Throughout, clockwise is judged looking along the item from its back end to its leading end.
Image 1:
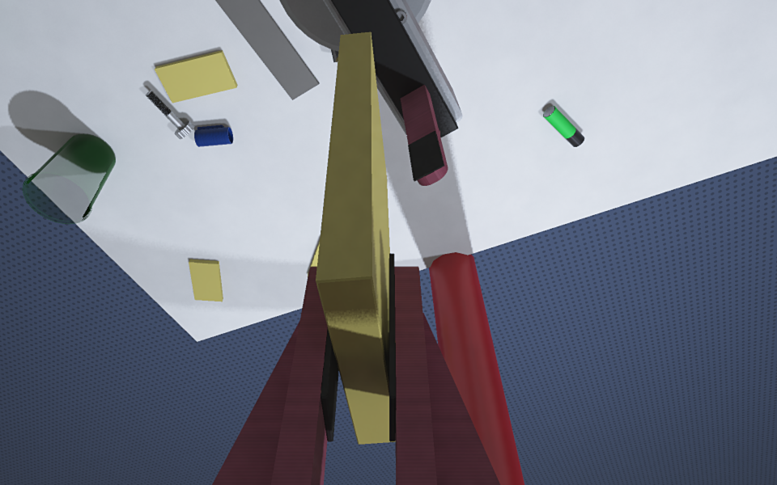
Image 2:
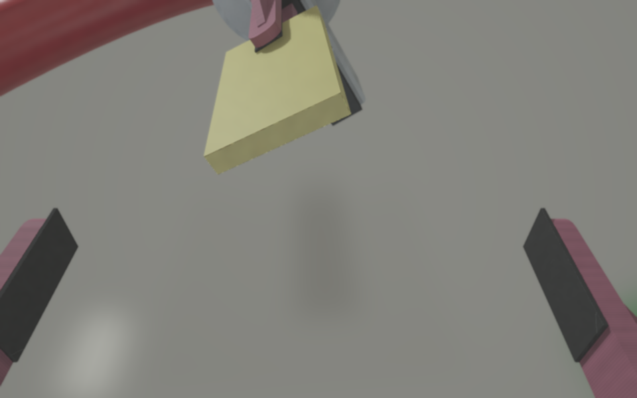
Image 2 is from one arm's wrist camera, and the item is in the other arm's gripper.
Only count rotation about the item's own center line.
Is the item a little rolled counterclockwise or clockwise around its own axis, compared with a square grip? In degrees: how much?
5° counterclockwise
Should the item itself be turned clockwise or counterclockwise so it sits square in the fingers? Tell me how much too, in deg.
5° clockwise
